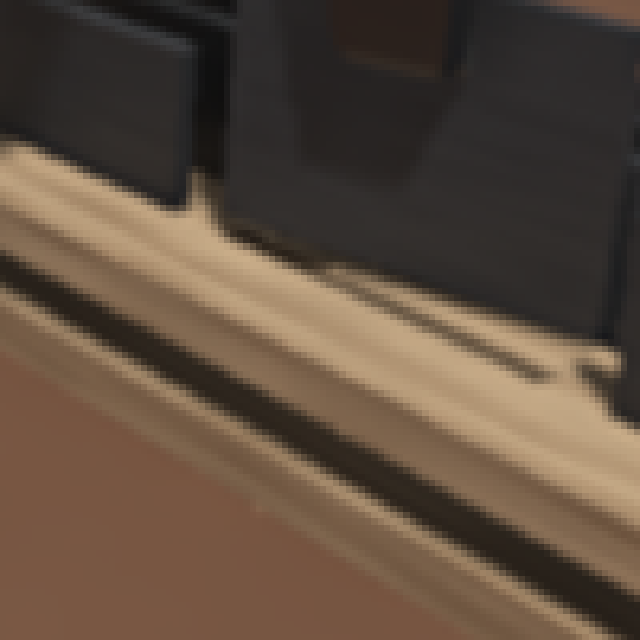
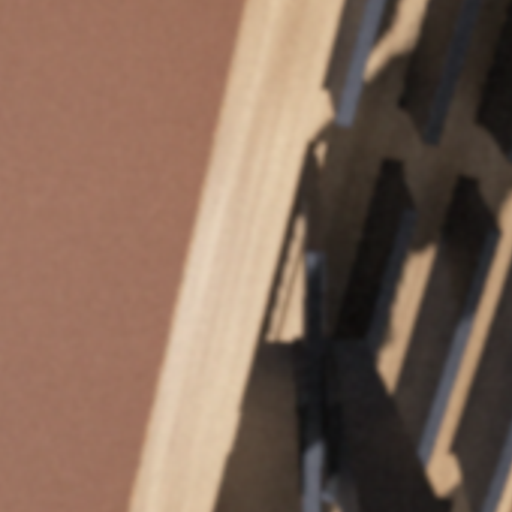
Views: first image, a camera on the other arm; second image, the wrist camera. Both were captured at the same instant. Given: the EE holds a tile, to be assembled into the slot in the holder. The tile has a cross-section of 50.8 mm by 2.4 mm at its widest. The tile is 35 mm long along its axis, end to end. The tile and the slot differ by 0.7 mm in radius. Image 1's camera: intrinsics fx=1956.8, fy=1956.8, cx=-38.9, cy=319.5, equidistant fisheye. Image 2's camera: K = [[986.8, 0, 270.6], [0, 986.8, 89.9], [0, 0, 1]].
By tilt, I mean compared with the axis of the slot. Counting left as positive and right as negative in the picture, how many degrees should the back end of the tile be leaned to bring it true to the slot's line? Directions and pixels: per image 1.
2°
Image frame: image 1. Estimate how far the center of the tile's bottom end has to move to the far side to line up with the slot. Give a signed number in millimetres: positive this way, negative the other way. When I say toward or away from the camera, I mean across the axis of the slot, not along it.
-4
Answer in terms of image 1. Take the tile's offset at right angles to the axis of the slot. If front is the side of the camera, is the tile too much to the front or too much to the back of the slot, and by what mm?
Too much to the back, 4 mm.
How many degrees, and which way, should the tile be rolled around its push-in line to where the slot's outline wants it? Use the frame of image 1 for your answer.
13° clockwise.
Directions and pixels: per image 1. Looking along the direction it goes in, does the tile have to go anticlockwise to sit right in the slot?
No
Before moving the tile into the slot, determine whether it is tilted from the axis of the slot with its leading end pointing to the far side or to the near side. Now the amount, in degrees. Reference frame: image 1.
far side, 2 deg
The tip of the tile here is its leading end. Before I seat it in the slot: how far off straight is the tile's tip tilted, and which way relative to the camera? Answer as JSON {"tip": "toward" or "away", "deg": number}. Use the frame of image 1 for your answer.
{"tip": "away", "deg": 2}
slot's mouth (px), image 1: (377, 298)
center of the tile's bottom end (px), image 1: (404, 273)
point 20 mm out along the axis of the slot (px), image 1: (389, 128)
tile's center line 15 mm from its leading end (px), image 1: (417, 149)
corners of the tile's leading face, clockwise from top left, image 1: (223, 214), (235, 209), (604, 340), (593, 347)
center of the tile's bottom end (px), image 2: (309, 291)
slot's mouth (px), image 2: (282, 283)
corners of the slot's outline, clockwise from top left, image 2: (307, 140), (330, 145), (259, 415), (238, 410)
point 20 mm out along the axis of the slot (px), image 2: (284, 342)
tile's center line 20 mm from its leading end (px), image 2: (311, 357)
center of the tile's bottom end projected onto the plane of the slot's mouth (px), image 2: (308, 286)
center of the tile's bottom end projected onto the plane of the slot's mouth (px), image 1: (403, 289)
